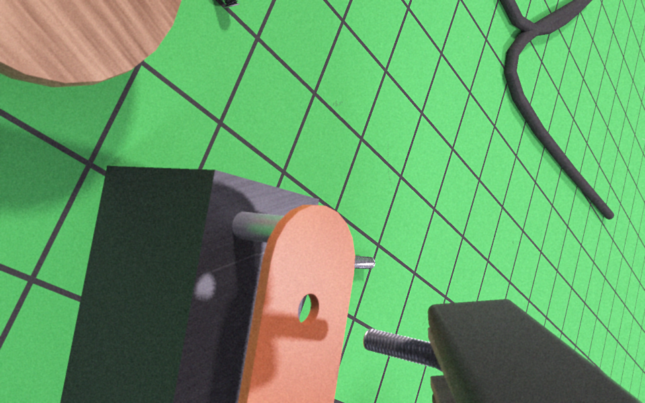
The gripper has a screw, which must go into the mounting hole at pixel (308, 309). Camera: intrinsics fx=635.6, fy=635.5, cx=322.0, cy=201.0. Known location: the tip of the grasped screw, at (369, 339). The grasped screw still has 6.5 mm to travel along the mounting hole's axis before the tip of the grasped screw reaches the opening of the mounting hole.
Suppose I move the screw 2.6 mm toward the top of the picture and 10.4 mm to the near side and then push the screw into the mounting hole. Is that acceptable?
Yes. It's already straight, so go ahead.
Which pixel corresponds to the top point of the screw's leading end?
(371, 328)
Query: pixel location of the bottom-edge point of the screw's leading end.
(366, 350)
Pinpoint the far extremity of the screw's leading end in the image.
(375, 340)
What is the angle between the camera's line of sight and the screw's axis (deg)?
55
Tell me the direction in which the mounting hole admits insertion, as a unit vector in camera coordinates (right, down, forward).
[-0.75, -0.06, 0.65]
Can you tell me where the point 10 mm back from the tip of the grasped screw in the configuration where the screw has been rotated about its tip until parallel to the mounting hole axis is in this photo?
(417, 351)
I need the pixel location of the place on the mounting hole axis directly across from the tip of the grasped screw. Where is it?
(337, 315)
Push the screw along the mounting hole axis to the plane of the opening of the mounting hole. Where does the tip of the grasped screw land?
(340, 332)
